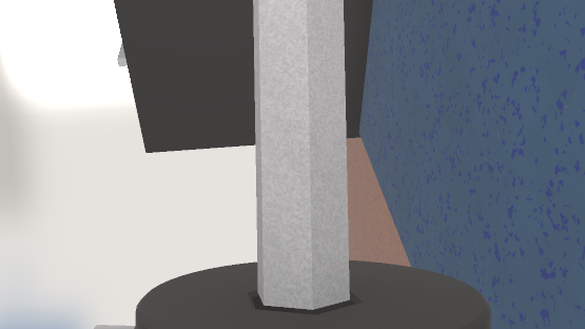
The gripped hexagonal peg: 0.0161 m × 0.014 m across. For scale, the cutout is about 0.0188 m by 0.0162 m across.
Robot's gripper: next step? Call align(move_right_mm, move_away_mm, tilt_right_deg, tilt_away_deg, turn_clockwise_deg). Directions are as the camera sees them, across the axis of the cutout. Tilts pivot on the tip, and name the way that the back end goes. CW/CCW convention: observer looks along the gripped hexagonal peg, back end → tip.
align(0.0, 0.0, 0, 0, 0)
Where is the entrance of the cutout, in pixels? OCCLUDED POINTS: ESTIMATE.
(302, 297)
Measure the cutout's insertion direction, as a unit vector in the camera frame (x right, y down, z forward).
[0.02, 1.00, -0.03]
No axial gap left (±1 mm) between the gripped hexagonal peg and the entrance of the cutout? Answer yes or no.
Yes
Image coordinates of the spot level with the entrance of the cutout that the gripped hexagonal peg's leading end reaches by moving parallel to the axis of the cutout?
(302, 297)
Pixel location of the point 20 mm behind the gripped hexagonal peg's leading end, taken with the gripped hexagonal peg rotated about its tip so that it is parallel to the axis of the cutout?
(300, 176)
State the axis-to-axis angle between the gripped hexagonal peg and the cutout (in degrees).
0
